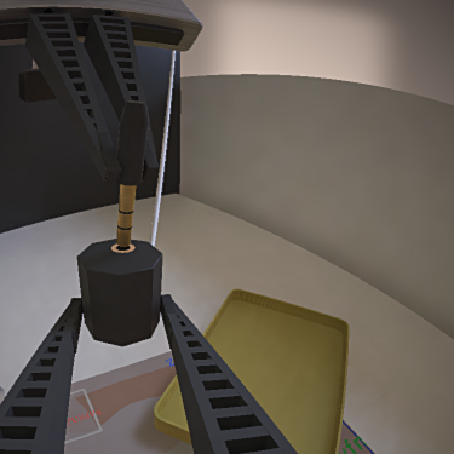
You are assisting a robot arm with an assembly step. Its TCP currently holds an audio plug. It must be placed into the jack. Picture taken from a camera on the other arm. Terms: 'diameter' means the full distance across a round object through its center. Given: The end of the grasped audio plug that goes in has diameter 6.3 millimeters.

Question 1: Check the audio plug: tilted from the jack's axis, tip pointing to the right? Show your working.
Tip at [123, 244]
50 mm back along its center line: [133, 132]
If it were straight, that would be at [122, 130]
The difference has a component of 10.8 px to the right
At about 2.67 px/mm, that's 10.8 / 2.67 = 4.0 mm
Its tail end leans asin(4.0 / 50) = 5° that way, so its tip points to the left
Final answer: No

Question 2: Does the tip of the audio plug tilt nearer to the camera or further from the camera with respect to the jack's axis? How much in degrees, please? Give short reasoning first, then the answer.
If it were straight, the audio plug would be seen about 66° from end-on
It's seen about 59° from end-on
Its tail end leans 66 - 59 = 7° nearer to the camera, so its tip points further from the camera
Final answer: Further, 7°

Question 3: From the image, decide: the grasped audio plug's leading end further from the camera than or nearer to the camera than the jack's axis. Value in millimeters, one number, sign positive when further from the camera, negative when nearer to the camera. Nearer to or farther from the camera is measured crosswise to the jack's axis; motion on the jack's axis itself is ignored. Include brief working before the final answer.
Tip at [123, 244], jack at [123, 247]
Gap along the axis ≈ 3.3 mm
Pushed straight in, it lands at [123, 251]
Its miss has a component of 3.2 px nearer to the camera
Scale that way ≈ 0.92 px/mm
Offset = 3.2 / 0.92 = 3.5 mm
Final answer: -3.5

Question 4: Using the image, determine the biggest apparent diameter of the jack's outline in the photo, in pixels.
15 px

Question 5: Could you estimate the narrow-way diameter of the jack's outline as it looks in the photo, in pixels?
6 px

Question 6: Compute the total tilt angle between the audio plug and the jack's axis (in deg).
9°
